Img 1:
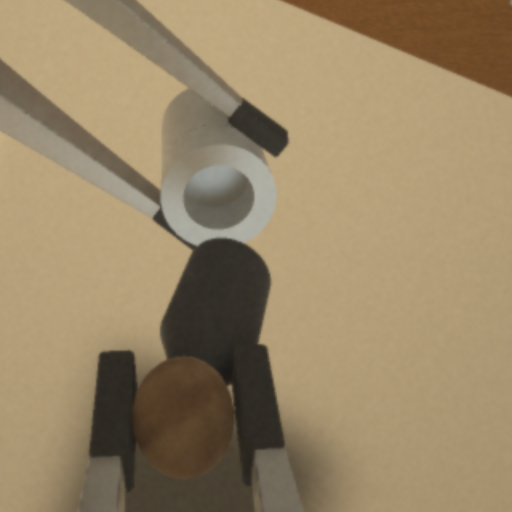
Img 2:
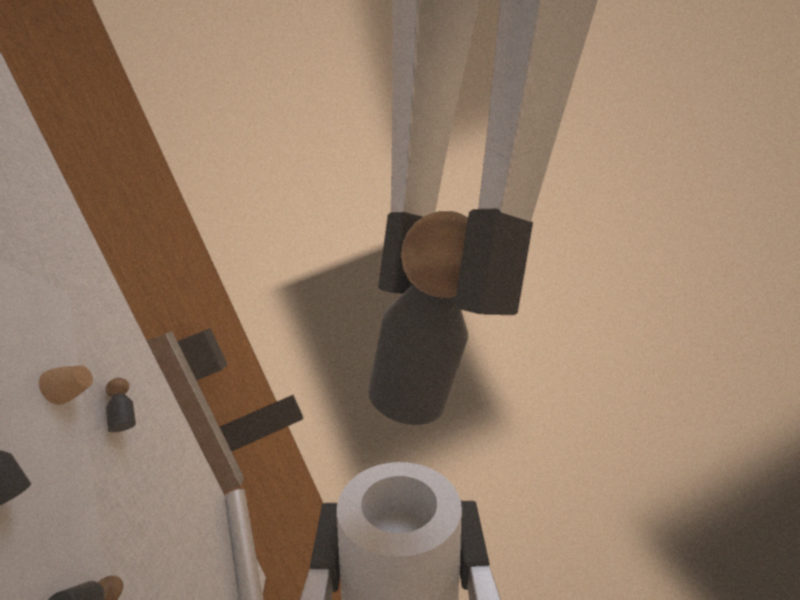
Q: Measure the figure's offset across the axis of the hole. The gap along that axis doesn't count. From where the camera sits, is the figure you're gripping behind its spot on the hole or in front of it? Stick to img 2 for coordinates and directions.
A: Behind

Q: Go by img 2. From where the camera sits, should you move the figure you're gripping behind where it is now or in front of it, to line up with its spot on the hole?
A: In front

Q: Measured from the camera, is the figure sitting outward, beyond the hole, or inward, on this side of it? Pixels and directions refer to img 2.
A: Outward

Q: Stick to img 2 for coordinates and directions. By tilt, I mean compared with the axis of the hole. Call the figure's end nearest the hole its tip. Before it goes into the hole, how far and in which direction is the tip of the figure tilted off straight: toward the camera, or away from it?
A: 14° away from the camera

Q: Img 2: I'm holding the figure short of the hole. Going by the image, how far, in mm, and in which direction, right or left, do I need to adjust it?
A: 1.9 mm, left

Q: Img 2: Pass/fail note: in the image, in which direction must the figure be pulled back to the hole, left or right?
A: Left

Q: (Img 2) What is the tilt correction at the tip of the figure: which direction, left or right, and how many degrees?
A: Right, 12°

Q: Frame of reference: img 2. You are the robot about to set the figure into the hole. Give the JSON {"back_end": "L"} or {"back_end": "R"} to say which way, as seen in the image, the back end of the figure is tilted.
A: {"back_end": "R"}

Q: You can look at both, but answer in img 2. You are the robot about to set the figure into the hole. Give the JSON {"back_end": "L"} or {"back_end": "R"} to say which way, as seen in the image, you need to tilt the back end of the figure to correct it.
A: {"back_end": "L"}
